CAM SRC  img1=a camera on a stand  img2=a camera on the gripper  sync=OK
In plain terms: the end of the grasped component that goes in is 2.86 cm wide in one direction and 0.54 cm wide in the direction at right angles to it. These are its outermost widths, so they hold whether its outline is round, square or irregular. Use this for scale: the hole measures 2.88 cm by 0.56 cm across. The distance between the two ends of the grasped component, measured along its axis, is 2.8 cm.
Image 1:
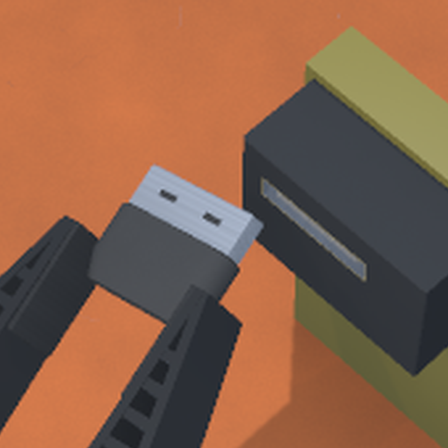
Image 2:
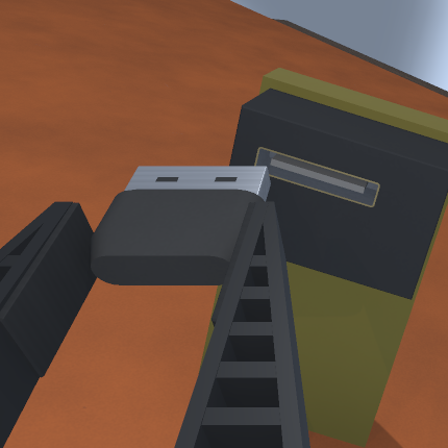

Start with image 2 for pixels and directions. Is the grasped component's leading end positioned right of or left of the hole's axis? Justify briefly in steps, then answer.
Leading end at (205, 174), hole at (316, 177)
Gap along the axis ≈ 7.6 mm
Pushed straight in, it lands at (219, 164)
Its miss has a component of 96.7 px left
Scale that way ≈ 4.16 px/mm
Offset = 96.7 / 4.16 = 23.2 mm
Answer: left

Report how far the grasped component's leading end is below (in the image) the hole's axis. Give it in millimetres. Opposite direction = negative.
-2.6

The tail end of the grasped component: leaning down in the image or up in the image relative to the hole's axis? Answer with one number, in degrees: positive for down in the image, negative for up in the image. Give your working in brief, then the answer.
Leading end at (205, 174)
20 mm back along its center line: (176, 241)
If it were straight, that would be at (160, 209)
The difference has a component of 34.3 px down in the image
At about 4.77 px/mm, that's 34.3 / 4.77 = 7.2 mm
Its tail end leans asin(7.2 / 20) = 21° that way, so its leading end points up in the image
Answer: 21

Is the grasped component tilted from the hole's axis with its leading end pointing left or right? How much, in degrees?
left, 4°

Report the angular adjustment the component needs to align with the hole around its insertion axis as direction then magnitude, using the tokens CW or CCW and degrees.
CW 16

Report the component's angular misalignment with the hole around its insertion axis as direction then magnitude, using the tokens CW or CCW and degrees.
CCW 16

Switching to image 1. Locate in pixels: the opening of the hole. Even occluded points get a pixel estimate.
(313, 229)

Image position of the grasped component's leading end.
(208, 194)

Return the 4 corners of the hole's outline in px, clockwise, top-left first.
(263, 179), (365, 265), (364, 280), (263, 194)

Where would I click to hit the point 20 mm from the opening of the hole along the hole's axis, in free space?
(243, 289)

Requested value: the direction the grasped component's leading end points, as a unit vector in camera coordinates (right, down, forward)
[0.53, -0.84, 0.09]

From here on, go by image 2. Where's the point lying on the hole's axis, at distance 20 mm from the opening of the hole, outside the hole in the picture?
(292, 210)

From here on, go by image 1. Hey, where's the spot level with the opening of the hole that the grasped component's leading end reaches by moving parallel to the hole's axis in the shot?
(234, 172)
